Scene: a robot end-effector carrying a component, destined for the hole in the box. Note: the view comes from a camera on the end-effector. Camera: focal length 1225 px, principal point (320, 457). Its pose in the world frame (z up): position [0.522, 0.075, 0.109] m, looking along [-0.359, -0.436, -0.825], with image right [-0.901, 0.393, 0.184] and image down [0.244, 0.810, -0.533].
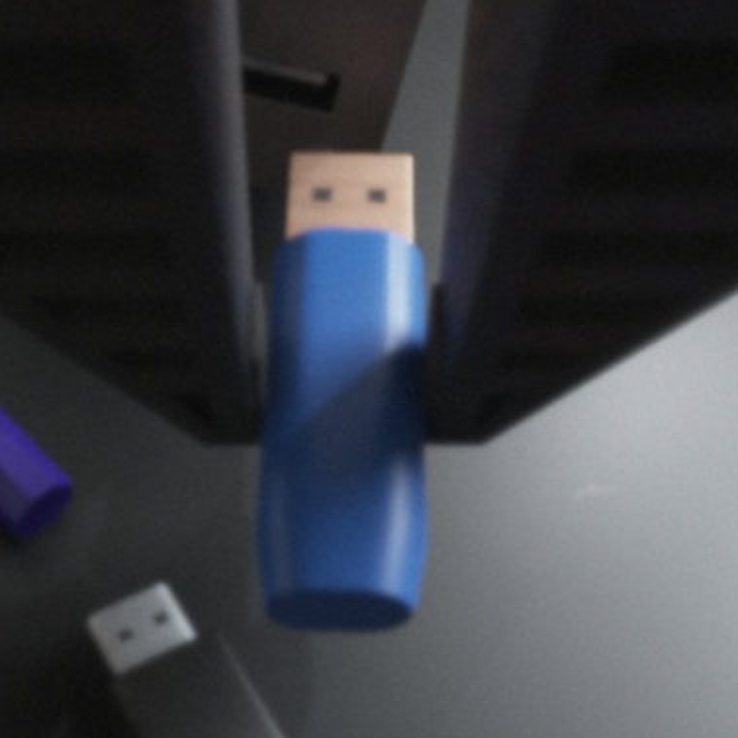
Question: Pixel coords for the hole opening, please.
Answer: (277, 81)
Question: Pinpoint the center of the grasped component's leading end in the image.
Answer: (350, 169)
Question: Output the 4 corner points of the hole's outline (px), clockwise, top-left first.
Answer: (220, 46), (342, 74), (332, 114), (214, 86)
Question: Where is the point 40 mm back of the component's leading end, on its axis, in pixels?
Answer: (340, 518)
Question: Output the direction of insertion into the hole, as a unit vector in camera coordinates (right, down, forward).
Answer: [0.12, -0.82, 0.56]
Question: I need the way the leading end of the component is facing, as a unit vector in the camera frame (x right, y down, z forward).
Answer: [0.03, -0.85, 0.52]
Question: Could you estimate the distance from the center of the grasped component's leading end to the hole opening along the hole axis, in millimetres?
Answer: 9.7 mm
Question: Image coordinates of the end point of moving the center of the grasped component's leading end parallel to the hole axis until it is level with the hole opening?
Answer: (359, 105)
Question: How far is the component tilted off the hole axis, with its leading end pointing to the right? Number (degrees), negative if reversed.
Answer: -5
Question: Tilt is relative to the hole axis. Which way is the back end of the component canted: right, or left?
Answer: It's canted right.
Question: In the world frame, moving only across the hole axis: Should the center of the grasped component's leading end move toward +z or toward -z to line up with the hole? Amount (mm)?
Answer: +z, 0.6 mm
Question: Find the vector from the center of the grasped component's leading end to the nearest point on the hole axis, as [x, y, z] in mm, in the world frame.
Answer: [7.7, -4.6, 0.6]
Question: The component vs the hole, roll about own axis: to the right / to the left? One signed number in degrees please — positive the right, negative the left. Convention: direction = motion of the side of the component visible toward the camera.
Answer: -10
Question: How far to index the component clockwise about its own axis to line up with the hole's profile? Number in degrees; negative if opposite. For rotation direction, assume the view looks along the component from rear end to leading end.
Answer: 10
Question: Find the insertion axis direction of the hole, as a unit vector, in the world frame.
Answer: [-0.51, -0.86, 0.00]
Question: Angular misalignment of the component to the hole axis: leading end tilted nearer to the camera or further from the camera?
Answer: nearer
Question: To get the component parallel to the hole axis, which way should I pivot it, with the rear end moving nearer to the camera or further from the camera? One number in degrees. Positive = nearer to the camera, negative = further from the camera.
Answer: 2
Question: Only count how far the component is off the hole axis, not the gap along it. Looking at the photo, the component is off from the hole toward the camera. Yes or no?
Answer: No
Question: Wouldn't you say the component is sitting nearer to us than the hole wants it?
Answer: No
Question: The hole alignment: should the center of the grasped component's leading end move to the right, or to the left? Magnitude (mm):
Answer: left, 8.9 mm
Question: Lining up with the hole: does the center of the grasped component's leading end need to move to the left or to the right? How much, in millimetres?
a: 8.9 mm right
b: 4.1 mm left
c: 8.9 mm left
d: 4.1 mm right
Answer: c
